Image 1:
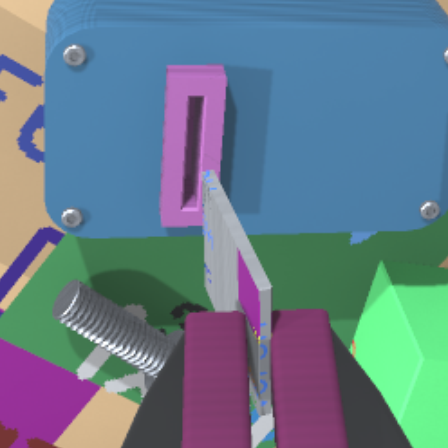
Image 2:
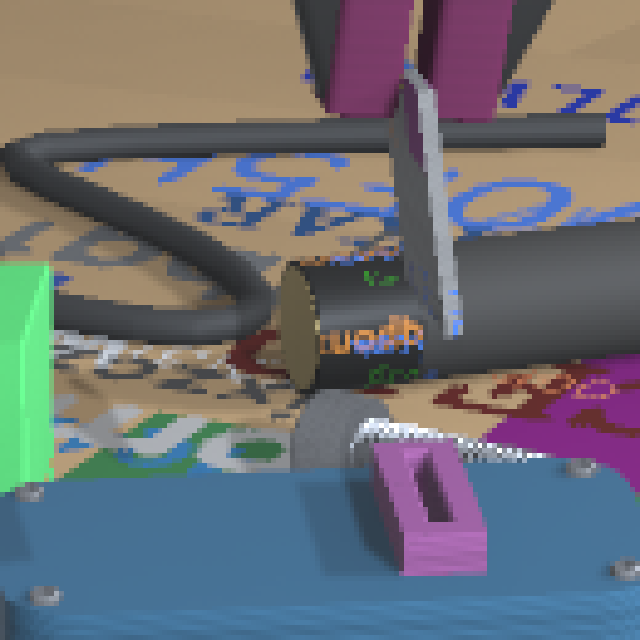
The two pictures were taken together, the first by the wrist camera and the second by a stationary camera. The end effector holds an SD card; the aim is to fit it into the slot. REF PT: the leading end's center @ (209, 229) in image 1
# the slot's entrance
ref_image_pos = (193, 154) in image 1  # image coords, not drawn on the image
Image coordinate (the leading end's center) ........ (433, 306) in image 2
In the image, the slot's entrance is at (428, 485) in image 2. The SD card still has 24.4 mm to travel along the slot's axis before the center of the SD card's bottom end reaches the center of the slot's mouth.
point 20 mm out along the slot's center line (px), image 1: (206, 214)
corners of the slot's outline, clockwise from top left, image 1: (189, 97), (204, 97), (197, 209), (183, 209)
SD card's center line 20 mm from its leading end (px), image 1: (242, 302)
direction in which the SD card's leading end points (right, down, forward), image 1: [-0.27, -0.39, 0.88]
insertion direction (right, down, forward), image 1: [-0.13, -0.39, 0.91]
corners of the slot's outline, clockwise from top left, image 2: (405, 452), (426, 451), (452, 520), (430, 521)
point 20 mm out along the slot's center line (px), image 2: (433, 339)
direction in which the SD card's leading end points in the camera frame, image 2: [0.20, 0.86, 0.47]
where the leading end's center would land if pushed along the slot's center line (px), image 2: (428, 485)
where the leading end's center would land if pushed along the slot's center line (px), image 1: (193, 155)

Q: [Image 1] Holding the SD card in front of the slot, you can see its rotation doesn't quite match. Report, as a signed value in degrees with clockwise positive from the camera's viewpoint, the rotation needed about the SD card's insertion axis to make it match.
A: +5.1 degrees

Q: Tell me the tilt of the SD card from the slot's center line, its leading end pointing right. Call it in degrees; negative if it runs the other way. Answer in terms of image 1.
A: -7.9

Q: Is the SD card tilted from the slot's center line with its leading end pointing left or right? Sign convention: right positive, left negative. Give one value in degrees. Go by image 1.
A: -7.9

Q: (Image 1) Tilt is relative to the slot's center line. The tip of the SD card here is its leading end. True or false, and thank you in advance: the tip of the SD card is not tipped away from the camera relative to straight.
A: True

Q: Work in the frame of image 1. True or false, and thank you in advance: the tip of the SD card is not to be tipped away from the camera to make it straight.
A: False

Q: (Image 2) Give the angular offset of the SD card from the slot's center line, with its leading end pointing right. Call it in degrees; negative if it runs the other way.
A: 8.1
